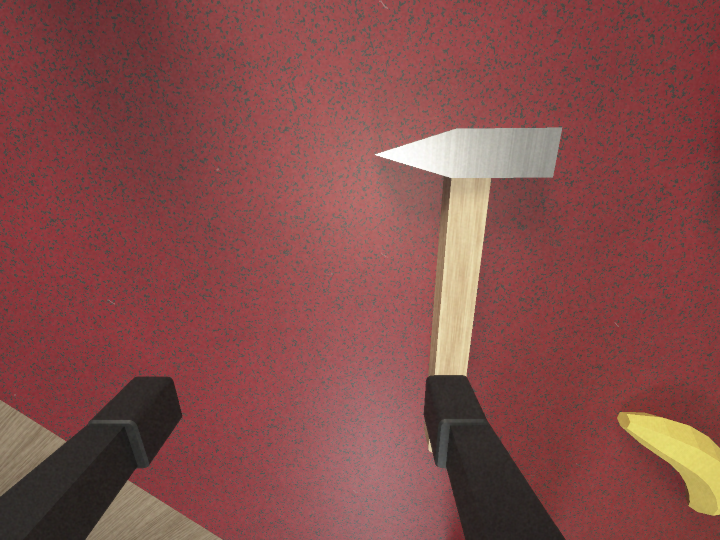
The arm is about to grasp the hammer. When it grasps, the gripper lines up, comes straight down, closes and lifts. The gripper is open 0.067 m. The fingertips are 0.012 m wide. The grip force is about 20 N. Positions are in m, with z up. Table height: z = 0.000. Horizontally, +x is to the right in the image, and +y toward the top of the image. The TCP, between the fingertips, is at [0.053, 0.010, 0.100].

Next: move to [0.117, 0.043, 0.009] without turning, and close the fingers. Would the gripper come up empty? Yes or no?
No

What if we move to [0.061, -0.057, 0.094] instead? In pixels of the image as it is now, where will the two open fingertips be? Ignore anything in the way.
[247, 534] and [433, 534]

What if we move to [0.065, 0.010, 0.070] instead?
[258, 339] and [444, 338]

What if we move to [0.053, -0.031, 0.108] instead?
[190, 530] and [419, 530]

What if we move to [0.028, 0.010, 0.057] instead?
[176, 320] and [343, 319]

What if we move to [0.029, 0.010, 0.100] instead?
[91, 396] and [335, 396]

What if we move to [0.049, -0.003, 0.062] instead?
[228, 356] and [396, 356]

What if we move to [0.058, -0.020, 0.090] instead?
[227, 451] and [429, 450]

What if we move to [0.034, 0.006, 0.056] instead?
[193, 329] and [358, 328]
